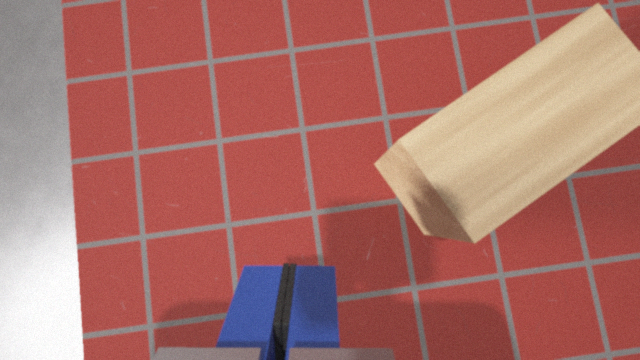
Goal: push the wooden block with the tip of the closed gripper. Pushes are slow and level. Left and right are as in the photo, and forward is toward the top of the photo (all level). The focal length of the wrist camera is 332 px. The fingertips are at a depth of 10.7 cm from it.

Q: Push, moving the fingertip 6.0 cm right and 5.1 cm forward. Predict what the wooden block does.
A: It slides, and turns clockwise by about 10° (seen from above).
